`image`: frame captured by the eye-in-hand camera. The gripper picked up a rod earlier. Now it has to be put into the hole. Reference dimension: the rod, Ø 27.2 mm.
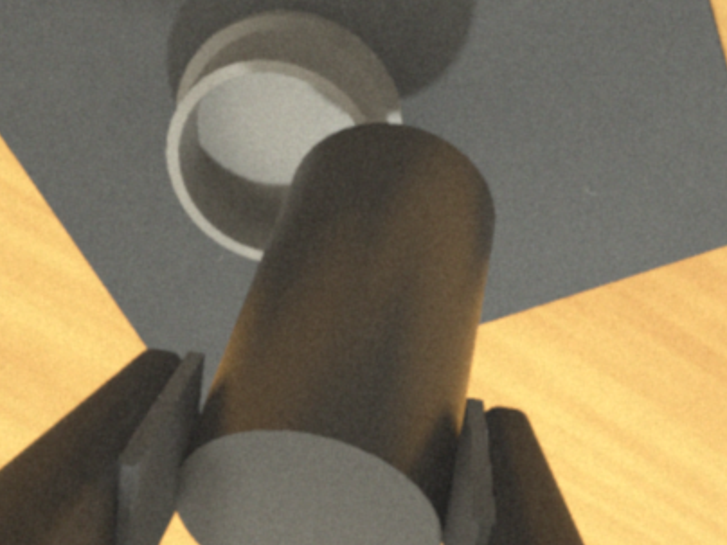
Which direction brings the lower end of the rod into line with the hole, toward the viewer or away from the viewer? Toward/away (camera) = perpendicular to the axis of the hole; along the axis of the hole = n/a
away
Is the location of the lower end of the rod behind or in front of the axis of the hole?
in front
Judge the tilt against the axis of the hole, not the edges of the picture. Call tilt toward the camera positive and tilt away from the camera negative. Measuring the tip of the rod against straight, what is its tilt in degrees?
+10°
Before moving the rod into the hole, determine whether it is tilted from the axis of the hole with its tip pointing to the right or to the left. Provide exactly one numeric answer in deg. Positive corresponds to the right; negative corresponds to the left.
+1
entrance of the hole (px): (273, 168)
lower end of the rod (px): (391, 214)
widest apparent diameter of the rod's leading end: 208 px
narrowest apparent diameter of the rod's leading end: 169 px
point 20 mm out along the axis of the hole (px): (244, 234)
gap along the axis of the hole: 17.4 mm
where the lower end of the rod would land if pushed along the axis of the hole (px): (403, 157)
